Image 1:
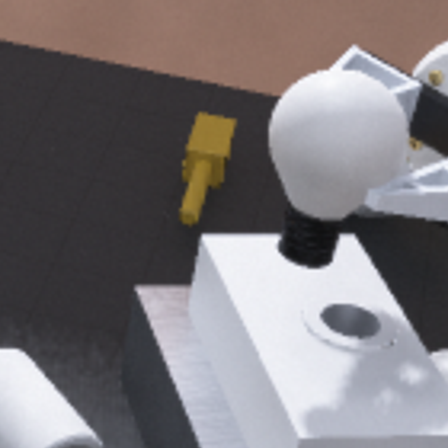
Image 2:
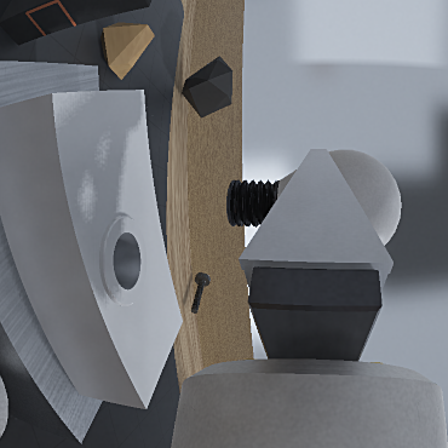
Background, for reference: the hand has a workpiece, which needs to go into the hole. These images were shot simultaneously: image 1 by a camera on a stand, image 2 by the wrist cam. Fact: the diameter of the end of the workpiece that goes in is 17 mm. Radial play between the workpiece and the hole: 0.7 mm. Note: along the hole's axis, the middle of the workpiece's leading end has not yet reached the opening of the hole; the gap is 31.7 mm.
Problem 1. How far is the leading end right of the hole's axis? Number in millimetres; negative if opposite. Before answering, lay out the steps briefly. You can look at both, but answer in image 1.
Leading end at (304, 254), hole at (350, 320)
Gap along the axis ≈ 31.7 mm
Pushed straight in, it lands at (285, 341)
Its miss has a component of 58.9 px left
Scale that way ≈ 3.38 px/mm
Offset = 58.9 / 3.38 = 17.4 mm
=> -17.4
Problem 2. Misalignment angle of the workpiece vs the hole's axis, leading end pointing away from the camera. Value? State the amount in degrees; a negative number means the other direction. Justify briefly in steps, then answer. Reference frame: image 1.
Leading end at (304, 254)
50 mm back along its center line: (347, 103)
If it were straight, that would be at (336, 105)
The difference has a component of 5.3 px farther from the camera
At about 1.6 px/mm, that's 5.3 / 1.6 = 3.3 mm
Its rear end leans asin(3.3 / 50) = 4° that way, so its leading end points closer to the camera
=> -4
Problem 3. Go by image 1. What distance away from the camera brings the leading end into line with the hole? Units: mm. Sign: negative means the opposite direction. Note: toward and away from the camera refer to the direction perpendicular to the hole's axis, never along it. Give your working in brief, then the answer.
Image 1: leading end at (304, 254), hole at (350, 320)
Image 2: leading end at (232, 203), hole at (128, 261)
Let g be the gap along the axis, d the offset away from image 1's camera, and s the offset to the right in image 1
s ≈ -17.4 mm
In image 1 it looks 15.5 mm out along the axis: 0.84 g + 0.55 d + 0.01 s = 15.5
In image 2 it looks -20.8 mm across the axis (down is positive): 1.0 d + 0.06 s = -20.8
Solving: g = 31.6 mm, d = -19.8 mm
=> 19.8
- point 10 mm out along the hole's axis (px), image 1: (356, 294)
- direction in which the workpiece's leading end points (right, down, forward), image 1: [-0.13, 0.88, 0.45]
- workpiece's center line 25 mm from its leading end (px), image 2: (303, 204)
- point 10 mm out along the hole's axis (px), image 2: (155, 261)
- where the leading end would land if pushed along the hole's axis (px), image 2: (150, 205)
